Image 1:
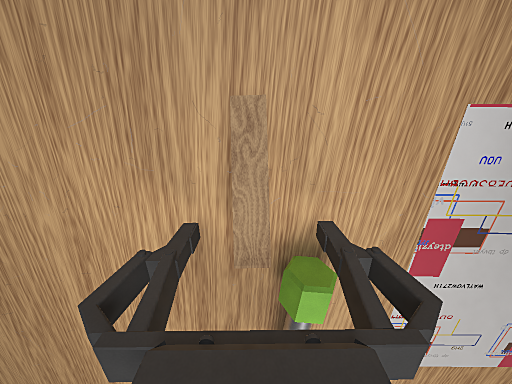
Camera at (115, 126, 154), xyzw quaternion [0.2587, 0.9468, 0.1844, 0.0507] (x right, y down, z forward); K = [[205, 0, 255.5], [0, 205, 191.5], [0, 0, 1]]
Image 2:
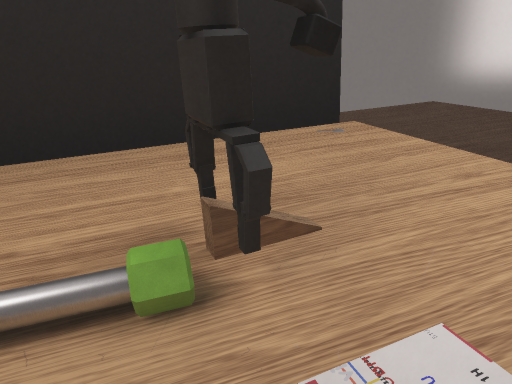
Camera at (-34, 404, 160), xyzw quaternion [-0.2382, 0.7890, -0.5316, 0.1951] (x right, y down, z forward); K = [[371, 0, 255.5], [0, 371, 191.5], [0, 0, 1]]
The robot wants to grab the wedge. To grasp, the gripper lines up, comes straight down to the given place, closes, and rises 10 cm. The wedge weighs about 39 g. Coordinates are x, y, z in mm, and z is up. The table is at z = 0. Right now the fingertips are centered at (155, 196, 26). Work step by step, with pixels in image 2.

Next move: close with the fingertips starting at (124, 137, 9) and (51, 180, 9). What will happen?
Open fingertips: (294, 223) and (353, 267)
Their height above the table: 9 mm
Way in: a finger hits the wedge at (287, 217).
Answer: A finger hits the wedge on the way in.
